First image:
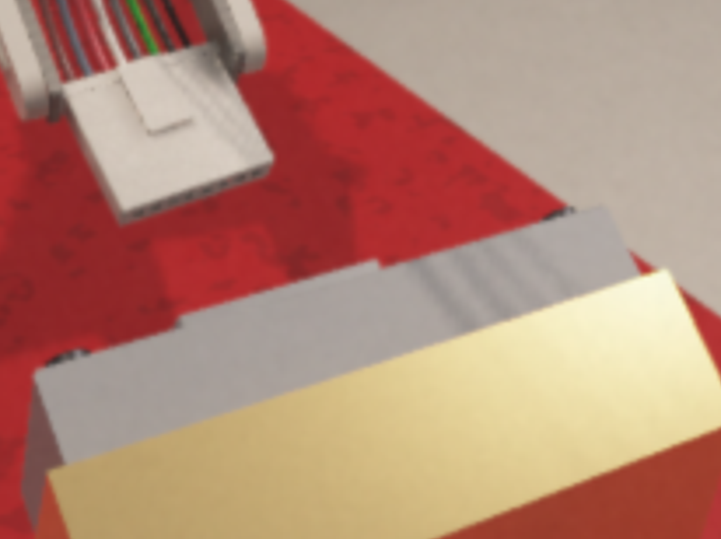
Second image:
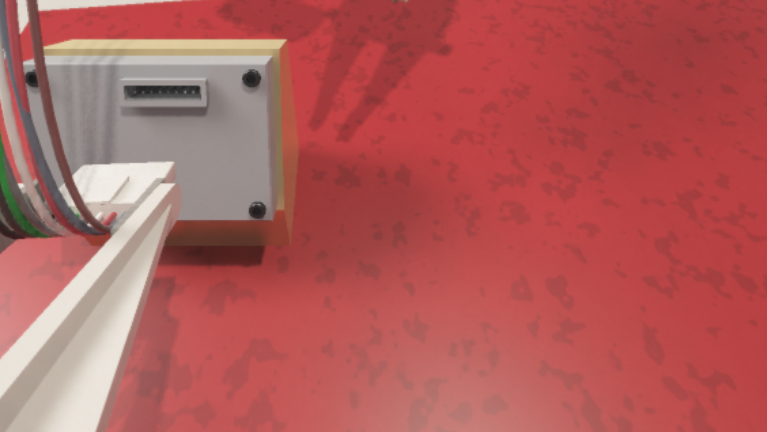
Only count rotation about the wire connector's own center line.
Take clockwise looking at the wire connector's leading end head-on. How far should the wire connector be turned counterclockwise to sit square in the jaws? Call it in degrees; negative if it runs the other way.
0
